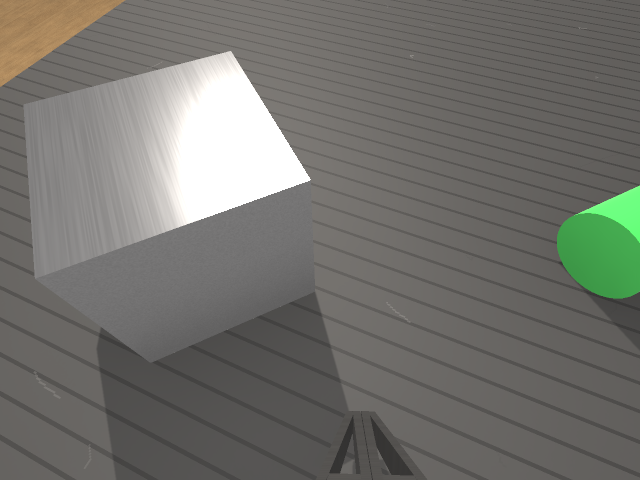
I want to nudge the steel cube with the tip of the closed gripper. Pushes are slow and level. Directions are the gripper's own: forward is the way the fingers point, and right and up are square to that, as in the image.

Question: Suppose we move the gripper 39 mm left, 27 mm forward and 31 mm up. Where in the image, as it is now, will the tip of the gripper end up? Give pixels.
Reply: (242, 282)

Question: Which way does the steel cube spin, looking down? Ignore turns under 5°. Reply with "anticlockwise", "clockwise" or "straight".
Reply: straight
